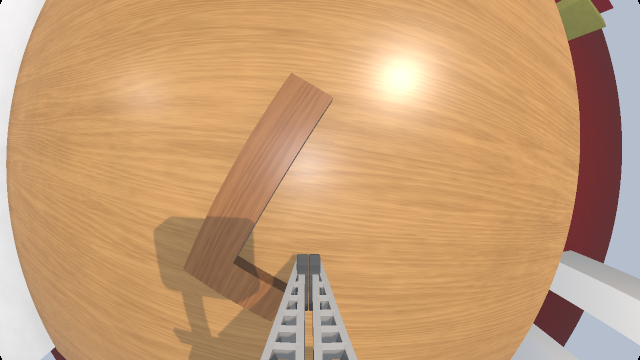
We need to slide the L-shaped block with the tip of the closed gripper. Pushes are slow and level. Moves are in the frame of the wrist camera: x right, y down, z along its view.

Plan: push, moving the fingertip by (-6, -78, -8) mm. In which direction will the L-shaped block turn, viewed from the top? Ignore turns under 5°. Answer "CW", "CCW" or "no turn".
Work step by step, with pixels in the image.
The push goes from (308, 258) to (295, 110).
In the image, it goes mostly up.
The center of mass is at (248, 216).
The push's line passes right of the center of mass.
Pushing up, right of the center of mass, turns it counterclockwise.
Answer: CCW
